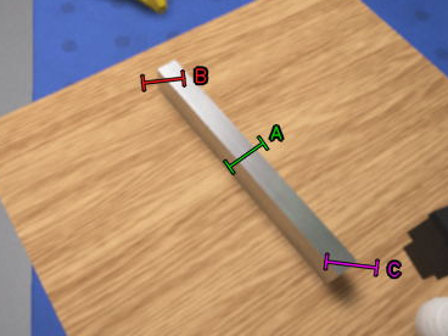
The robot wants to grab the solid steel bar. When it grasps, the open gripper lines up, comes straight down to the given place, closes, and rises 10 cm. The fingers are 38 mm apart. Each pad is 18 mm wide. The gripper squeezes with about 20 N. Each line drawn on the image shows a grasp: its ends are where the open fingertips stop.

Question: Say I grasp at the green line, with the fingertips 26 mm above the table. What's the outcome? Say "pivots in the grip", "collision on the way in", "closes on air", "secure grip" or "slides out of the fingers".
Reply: secure grip
